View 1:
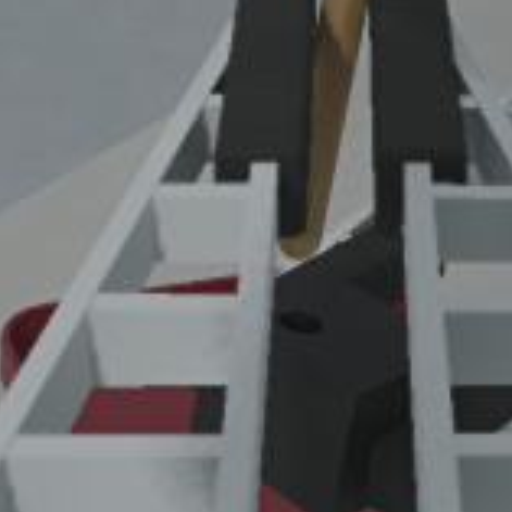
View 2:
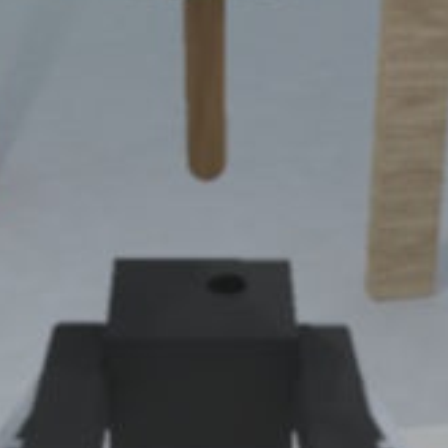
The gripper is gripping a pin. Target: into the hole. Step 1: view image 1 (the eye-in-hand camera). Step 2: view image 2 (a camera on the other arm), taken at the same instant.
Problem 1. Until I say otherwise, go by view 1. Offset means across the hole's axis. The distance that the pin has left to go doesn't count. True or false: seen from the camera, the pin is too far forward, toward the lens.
True
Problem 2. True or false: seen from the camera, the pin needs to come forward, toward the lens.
False
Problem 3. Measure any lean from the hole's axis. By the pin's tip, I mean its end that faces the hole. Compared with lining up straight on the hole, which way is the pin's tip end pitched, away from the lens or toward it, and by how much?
Away from the lens, 1.9°
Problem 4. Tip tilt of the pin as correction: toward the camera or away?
As correction, the tip should be tilted 1.9° toward the camera.
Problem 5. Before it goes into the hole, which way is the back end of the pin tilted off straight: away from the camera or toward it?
The back end is tilted 1.9° toward the camera.
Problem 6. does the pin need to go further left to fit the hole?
no
